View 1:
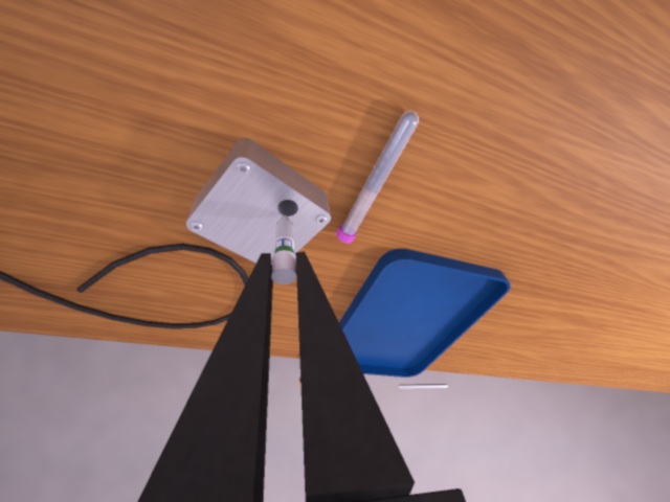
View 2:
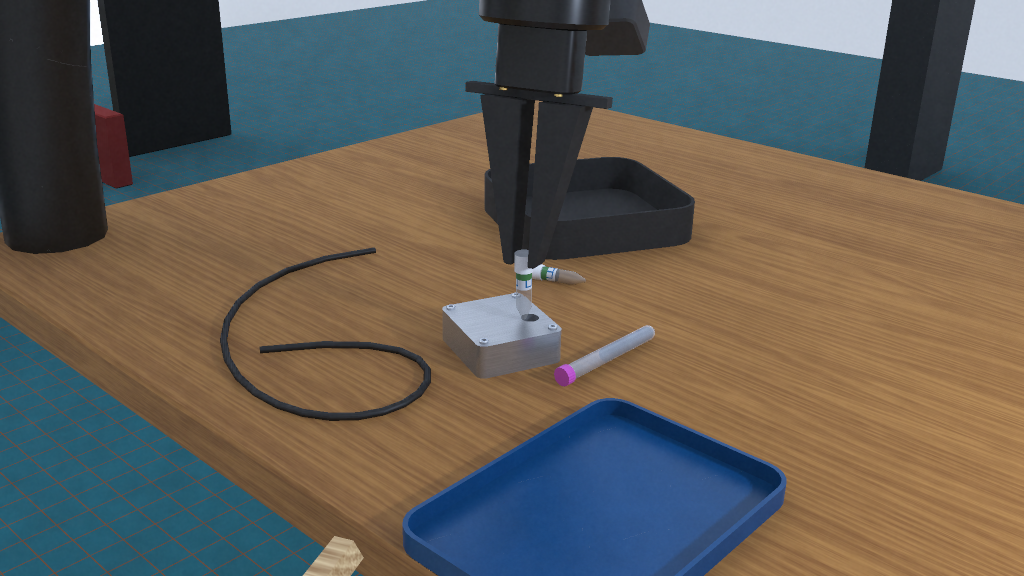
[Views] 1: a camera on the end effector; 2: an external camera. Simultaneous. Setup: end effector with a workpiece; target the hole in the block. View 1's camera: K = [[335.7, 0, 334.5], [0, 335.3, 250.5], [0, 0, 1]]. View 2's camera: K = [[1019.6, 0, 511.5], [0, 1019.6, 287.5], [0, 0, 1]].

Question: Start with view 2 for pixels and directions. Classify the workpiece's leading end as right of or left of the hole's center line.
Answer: left
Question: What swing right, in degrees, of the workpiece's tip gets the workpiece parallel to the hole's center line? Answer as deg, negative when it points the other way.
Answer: -1
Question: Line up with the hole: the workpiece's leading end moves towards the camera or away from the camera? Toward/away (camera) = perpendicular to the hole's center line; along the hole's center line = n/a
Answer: away
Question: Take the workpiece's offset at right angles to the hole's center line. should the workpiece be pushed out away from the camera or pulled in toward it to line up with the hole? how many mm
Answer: pushed out away from the camera, 3.7 mm
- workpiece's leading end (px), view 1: (284, 216)
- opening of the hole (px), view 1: (287, 208)
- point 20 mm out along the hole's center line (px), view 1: (288, 231)
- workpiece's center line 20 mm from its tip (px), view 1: (284, 240)
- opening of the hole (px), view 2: (529, 317)
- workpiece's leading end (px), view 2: (523, 318)
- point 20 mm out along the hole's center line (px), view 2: (530, 289)
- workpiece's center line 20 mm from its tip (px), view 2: (523, 290)
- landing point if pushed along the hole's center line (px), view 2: (523, 320)
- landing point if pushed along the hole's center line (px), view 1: (284, 215)
